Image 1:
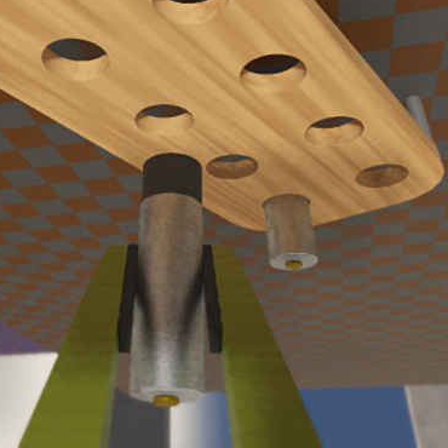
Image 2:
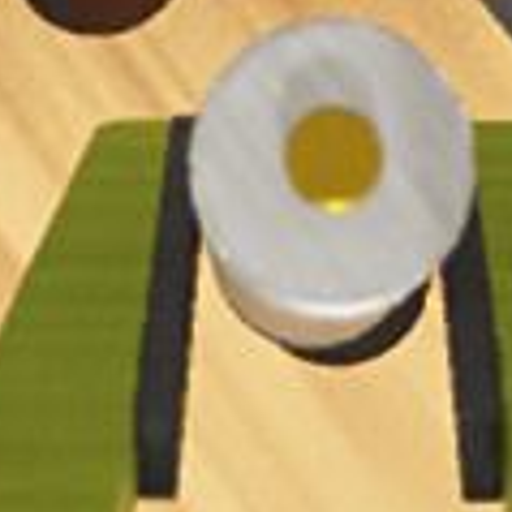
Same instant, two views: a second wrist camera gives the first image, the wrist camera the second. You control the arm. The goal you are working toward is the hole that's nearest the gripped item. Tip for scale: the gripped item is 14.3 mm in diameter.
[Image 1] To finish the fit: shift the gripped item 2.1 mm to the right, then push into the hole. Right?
Not yet. That move goes the wrong way. Move the gripped item 2.1 mm to the left. Then push it straight in.

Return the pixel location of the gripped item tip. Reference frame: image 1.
(172, 167)

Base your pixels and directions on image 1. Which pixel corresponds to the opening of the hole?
(164, 120)

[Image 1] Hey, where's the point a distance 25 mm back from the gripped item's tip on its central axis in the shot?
(169, 268)

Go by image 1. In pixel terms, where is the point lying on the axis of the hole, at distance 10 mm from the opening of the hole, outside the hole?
(164, 155)

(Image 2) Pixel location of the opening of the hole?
(336, 263)

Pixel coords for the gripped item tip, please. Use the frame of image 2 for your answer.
(309, 243)

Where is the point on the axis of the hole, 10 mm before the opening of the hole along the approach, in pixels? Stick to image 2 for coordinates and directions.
(337, 248)

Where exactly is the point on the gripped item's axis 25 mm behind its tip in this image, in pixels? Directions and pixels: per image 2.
(318, 209)

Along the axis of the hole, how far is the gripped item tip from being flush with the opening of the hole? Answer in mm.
13.2 mm

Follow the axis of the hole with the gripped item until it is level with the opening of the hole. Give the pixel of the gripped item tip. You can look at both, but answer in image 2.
(309, 263)

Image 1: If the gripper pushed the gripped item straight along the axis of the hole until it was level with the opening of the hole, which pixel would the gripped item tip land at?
(172, 120)

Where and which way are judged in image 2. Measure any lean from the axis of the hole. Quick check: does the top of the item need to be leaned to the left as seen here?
Yes.

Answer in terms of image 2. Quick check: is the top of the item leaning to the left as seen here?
No.
